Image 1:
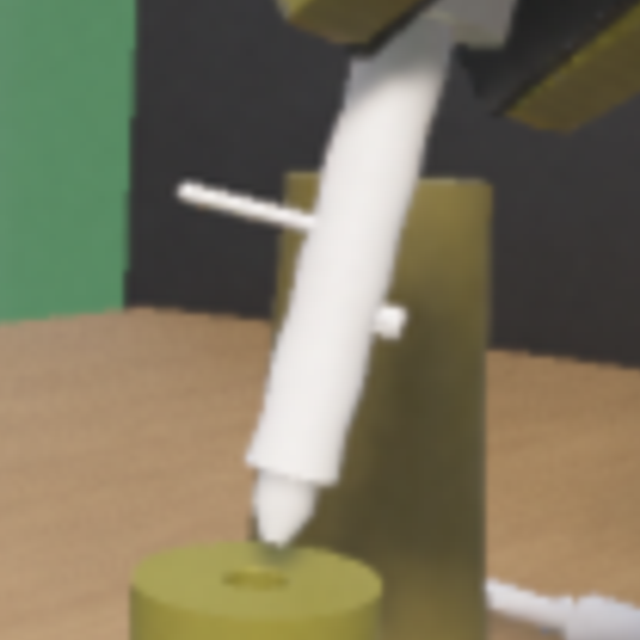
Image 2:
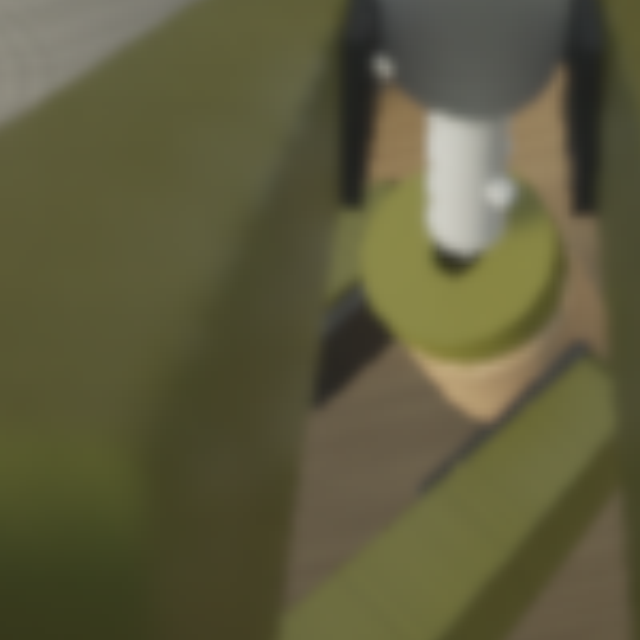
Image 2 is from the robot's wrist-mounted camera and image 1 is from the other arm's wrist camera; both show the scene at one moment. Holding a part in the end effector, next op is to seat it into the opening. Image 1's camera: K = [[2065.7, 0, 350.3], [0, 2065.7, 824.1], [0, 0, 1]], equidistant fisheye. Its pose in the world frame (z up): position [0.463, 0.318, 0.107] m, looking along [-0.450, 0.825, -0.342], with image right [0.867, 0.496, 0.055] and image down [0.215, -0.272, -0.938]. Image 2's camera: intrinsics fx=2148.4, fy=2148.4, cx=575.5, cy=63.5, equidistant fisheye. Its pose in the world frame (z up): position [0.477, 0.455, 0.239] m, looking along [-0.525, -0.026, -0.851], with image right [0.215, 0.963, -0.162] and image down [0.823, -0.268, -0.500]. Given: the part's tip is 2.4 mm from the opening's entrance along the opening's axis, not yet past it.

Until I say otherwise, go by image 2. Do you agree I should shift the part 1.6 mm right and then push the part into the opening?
No. That move goes the wrong way. Tilt the part's tail end 15.6 degrees left, pivoting on its leading end. Move the part 1.6 mm left. Then push it straight in.

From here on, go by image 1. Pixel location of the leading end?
(273, 541)

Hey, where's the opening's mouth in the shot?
(256, 578)

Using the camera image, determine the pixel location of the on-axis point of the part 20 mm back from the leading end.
(347, 261)

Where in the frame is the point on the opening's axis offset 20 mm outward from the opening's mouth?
(270, 293)

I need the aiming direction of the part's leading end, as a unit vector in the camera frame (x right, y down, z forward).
[-0.26, 0.94, 0.22]

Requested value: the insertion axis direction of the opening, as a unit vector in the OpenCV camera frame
[-0.06, 0.91, 0.41]

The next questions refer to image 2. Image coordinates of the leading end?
(466, 237)

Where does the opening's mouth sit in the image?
(456, 250)

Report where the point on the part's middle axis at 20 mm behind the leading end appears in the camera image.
(469, 142)

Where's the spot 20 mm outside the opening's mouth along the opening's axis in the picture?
(390, 155)

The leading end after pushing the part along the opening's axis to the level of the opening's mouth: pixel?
(474, 248)

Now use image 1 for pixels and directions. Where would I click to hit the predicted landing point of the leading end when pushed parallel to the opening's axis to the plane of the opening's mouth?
(271, 573)

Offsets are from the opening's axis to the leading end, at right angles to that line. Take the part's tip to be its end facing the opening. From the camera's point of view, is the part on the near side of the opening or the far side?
The far side.
